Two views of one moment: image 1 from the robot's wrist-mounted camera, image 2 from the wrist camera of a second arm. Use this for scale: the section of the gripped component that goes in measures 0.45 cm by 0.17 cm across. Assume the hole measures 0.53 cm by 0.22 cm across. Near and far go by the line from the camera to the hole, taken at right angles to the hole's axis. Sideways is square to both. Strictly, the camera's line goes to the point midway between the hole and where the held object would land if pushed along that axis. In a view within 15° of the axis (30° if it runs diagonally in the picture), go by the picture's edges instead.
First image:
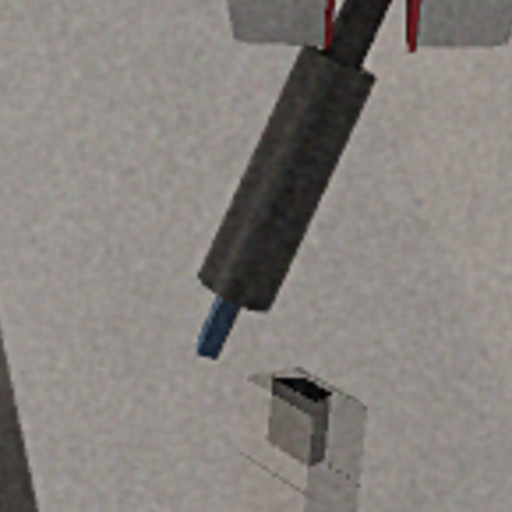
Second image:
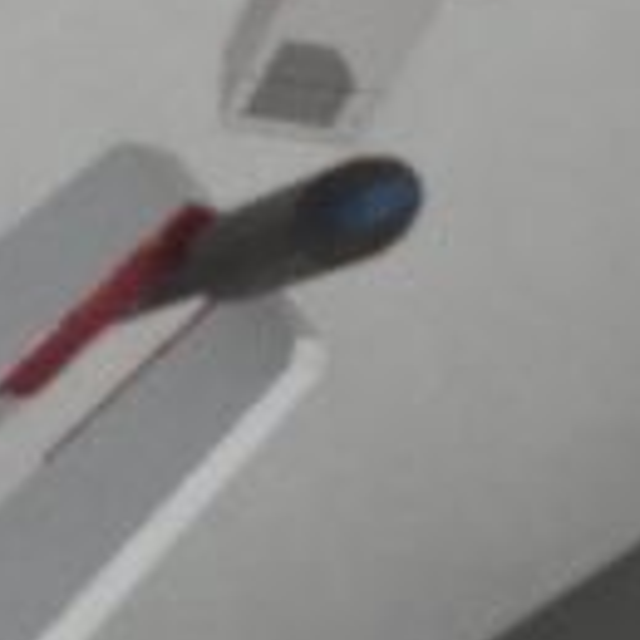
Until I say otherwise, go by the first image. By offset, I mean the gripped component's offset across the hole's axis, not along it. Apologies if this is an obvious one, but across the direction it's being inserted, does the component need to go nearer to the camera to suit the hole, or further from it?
nearer

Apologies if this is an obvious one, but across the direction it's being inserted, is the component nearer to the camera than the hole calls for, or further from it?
further
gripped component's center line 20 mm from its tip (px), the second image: (266, 244)
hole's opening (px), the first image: (306, 387)

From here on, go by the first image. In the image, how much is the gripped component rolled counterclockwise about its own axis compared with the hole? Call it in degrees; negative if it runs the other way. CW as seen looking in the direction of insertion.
-35.2

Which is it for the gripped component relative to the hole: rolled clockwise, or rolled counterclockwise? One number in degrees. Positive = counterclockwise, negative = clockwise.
-35.2
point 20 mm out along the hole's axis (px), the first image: (333, 118)

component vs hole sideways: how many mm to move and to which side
7.5 mm, right

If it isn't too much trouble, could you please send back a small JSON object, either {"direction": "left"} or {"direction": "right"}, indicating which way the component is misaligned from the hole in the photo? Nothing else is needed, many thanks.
{"direction": "left"}
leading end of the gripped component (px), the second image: (391, 197)
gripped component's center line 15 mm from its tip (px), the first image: (291, 167)
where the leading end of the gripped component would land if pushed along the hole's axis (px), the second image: (396, 187)
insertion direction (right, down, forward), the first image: [-0.09, 0.98, 0.16]
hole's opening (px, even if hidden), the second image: (287, 104)
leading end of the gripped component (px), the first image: (206, 351)
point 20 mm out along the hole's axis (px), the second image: (203, 263)

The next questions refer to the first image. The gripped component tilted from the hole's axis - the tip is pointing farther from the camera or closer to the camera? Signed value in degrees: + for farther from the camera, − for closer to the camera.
-6.2

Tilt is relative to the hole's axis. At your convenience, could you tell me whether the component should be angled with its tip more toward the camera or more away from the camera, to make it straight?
Away
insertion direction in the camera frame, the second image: [0.27, -0.55, -0.79]
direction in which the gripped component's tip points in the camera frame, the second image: [0.37, -0.23, -0.90]

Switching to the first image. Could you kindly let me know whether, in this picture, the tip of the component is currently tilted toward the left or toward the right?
The tip is tilted toward the left.

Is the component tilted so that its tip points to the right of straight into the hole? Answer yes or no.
no
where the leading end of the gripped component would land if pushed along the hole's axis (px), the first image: (205, 366)
